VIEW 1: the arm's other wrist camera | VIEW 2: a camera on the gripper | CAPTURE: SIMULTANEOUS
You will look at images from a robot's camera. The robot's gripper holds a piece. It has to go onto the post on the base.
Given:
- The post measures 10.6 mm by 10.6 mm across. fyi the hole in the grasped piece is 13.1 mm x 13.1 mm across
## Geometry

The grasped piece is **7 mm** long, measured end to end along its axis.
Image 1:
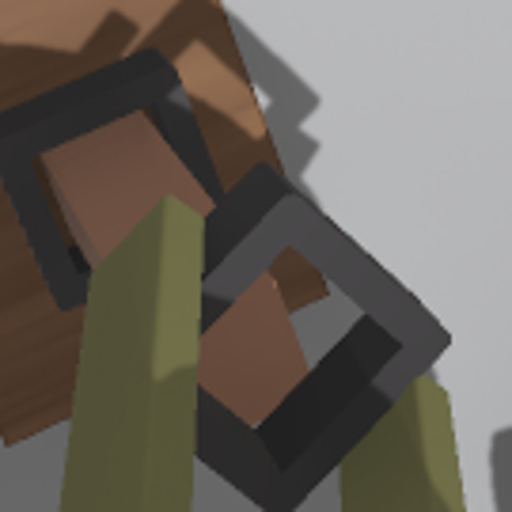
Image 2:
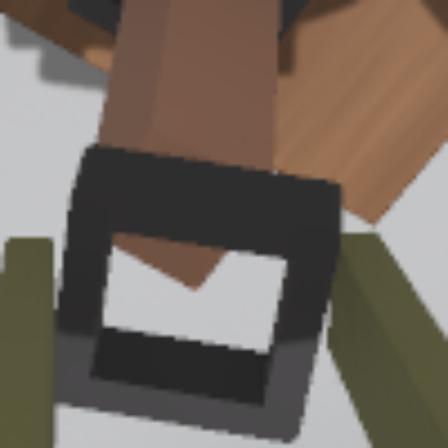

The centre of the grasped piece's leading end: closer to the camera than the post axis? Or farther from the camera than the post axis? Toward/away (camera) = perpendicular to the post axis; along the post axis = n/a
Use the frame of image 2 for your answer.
farther
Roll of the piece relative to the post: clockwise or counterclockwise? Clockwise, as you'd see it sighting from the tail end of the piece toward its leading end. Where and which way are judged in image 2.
counterclockwise
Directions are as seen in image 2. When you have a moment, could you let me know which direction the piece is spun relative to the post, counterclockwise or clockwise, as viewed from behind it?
Counterclockwise
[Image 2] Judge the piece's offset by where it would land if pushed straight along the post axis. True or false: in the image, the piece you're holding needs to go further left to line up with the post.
True
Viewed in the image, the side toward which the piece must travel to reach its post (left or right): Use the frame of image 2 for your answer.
Left
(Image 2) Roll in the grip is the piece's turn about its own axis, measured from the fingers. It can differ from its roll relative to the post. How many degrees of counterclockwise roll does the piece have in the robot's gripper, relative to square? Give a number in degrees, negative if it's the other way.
-6
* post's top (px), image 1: (236, 367)
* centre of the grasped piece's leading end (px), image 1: (257, 321)
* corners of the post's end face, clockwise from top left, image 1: (150, 340), (275, 281), (318, 393), (196, 452)
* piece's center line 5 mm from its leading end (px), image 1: (277, 349)
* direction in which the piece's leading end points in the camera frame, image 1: [-0.32, -0.29, 0.90]
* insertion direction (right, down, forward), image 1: [-0.31, -0.26, 0.92]
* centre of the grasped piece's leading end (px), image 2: (196, 269)
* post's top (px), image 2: (174, 211)
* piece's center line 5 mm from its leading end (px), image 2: (190, 306)
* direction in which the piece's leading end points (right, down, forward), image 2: [0.15, -0.55, 0.82]
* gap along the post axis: 1 mm
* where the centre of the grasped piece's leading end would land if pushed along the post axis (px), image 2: (197, 258)
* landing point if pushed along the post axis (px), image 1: (251, 313)
